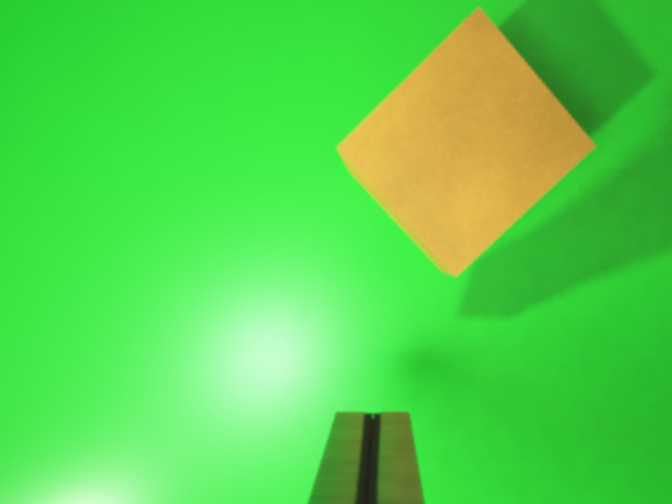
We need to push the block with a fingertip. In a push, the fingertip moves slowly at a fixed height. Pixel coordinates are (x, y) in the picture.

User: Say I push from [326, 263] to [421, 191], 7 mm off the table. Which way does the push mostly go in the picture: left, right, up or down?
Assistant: right

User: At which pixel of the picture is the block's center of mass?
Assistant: [457, 160]

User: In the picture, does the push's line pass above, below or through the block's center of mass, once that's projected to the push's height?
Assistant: Through it

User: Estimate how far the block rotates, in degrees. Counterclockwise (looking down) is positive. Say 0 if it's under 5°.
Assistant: 0
